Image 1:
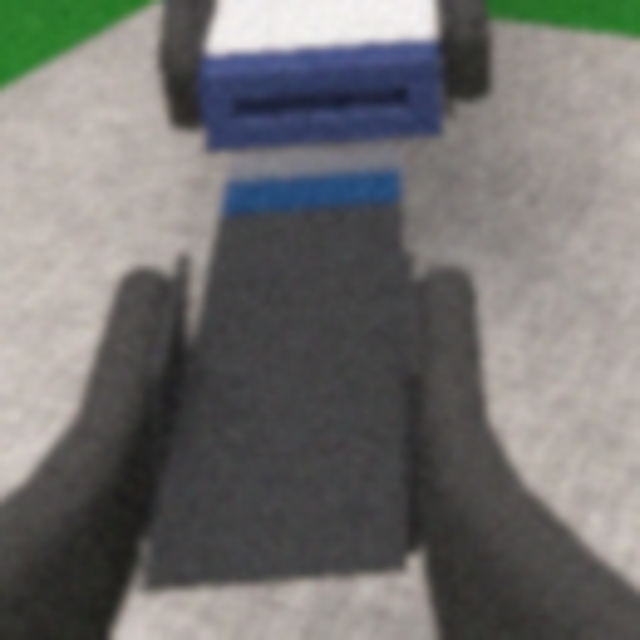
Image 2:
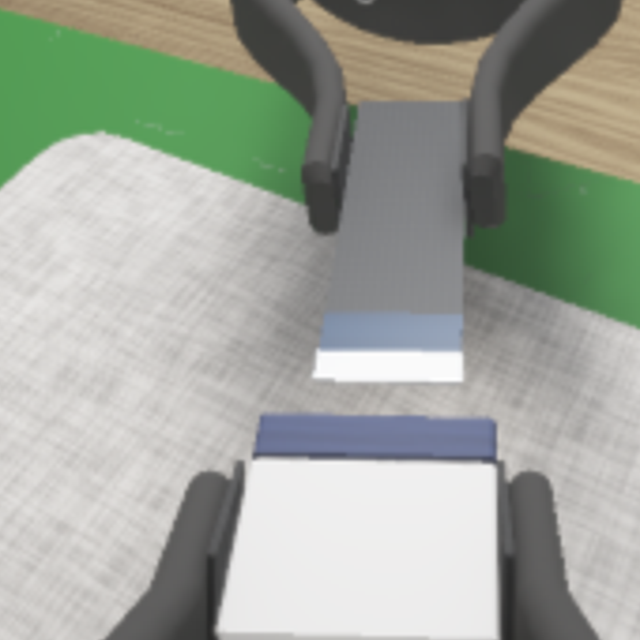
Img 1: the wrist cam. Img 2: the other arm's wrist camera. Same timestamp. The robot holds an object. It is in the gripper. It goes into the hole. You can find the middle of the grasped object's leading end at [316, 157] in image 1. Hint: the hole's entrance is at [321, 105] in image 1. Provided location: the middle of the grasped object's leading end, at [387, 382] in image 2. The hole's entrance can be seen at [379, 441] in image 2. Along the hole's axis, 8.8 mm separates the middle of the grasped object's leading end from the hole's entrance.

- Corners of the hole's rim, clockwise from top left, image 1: [233, 102], [408, 89], [409, 108], [234, 121]
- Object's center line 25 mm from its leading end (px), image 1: [300, 308]
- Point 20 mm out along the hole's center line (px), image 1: [311, 205]
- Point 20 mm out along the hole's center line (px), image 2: [392, 300]
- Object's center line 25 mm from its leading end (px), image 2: [401, 229]
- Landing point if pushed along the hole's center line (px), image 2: [381, 449]
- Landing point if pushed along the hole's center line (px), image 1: [320, 116]
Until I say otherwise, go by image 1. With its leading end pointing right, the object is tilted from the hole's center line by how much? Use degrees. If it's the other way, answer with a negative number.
0
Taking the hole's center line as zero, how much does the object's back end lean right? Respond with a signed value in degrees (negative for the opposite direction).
0
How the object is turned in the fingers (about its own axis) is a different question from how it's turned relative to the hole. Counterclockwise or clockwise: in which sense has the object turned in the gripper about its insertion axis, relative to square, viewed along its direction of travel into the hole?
Counterclockwise
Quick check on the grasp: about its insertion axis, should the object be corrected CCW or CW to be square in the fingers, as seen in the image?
CW
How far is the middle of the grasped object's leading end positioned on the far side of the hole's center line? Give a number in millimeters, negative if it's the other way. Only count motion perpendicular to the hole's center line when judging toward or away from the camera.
1
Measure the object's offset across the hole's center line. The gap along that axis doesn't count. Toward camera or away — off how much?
1 mm away from the camera.
